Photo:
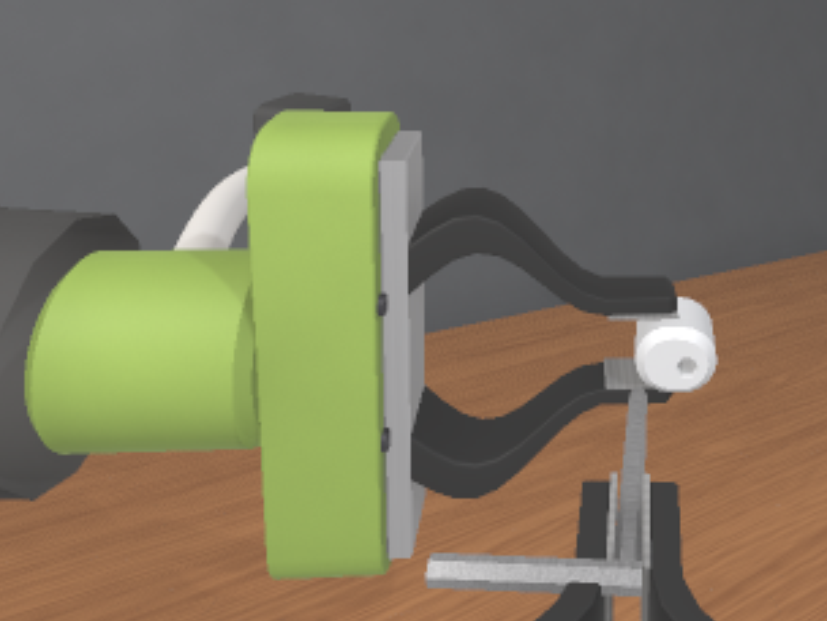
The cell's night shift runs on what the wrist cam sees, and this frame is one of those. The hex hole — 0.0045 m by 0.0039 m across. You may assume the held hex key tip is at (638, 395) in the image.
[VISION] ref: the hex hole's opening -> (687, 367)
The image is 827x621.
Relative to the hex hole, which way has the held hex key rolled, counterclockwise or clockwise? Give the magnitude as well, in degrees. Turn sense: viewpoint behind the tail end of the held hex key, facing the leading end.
Can't tell exactly from this view: probably between 25° clockwise and 15° counterclockwise. I'd look again from closer, or from another side.
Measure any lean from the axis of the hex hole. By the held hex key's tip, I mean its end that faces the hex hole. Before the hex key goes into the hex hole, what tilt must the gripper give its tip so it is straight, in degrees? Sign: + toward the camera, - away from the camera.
+17°
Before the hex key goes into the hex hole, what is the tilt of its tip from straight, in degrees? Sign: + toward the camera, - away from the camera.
-17°
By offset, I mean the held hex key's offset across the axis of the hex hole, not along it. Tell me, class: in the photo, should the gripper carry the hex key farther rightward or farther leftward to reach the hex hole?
It should carry it farther rightward.
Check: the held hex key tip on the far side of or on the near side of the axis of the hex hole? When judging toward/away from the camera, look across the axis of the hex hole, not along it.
far side
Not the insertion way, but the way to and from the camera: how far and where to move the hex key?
1.7 mm closer to the camera
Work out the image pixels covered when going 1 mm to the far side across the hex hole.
3.8
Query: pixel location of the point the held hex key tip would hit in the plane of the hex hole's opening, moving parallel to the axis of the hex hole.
(638, 375)
